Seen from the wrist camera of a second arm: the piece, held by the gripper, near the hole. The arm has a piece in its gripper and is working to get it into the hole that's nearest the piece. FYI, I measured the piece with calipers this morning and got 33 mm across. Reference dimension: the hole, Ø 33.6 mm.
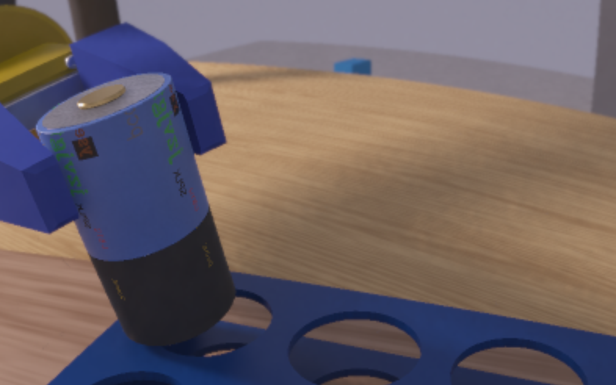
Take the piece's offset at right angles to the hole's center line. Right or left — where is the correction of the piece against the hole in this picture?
Right

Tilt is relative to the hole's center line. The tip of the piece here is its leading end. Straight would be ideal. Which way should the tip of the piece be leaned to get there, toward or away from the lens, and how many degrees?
Toward the lens, 4°

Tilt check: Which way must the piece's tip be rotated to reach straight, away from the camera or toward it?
The tip must be rotated 4° toward the camera.

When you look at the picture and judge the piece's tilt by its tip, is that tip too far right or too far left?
The tip is too far right.
